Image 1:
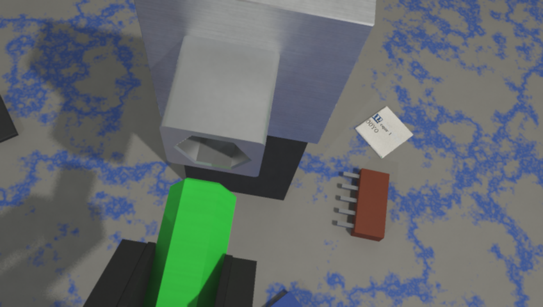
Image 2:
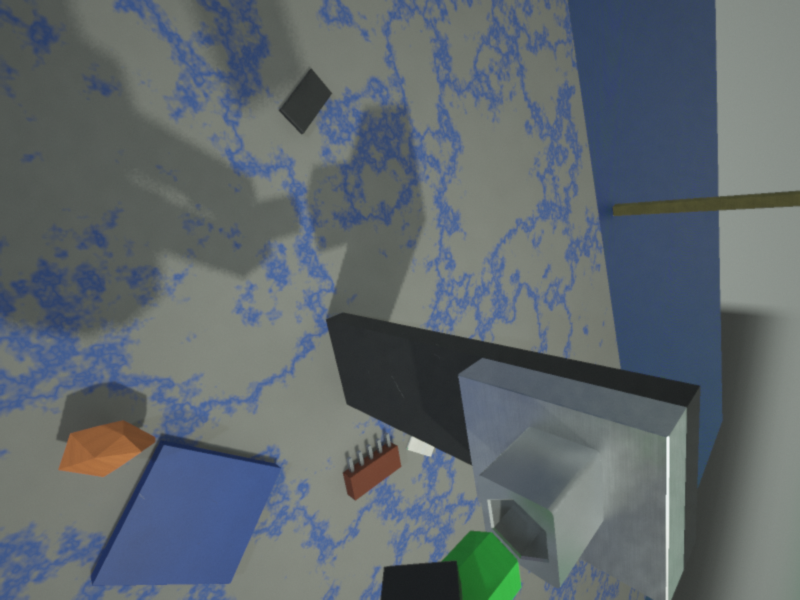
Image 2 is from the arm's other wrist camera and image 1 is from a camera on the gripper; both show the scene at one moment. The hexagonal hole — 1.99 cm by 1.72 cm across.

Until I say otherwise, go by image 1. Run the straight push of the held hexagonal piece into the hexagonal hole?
Yes. It's lined up and straight, so push it straight in.
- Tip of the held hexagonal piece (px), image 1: (204, 189)
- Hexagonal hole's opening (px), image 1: (212, 153)
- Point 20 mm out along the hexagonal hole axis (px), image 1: (197, 226)
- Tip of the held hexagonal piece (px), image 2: (496, 555)
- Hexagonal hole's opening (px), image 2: (516, 529)
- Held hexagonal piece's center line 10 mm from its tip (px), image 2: (472, 584)
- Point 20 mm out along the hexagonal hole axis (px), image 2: (472, 583)
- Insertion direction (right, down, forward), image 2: [0.72, -0.32, 0.61]
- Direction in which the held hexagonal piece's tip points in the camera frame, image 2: [0.72, -0.32, 0.61]
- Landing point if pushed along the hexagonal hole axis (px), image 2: (517, 529)
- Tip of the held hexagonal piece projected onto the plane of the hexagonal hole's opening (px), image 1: (211, 153)
